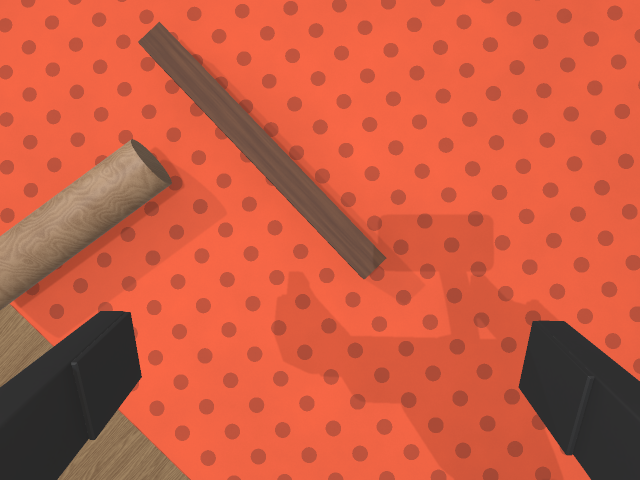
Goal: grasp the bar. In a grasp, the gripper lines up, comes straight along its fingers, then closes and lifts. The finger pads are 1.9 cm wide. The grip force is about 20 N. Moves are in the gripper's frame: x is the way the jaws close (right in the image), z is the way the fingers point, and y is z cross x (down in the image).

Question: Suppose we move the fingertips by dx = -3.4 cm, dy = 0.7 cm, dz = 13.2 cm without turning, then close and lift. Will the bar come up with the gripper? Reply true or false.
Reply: false

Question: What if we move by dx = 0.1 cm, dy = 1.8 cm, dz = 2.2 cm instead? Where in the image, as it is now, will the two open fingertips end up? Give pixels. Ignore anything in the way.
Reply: [181, 351] and [482, 359]

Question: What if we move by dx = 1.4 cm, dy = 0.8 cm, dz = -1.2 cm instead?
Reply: [175, 407] and [608, 420]

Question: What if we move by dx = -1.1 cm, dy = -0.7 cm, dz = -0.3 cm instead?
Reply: [81, 327] and [489, 336]

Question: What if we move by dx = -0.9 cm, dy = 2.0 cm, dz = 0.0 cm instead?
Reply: [116, 406] and [478, 416]

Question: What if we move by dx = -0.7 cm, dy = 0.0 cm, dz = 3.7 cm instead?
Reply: [172, 283] and [451, 289]
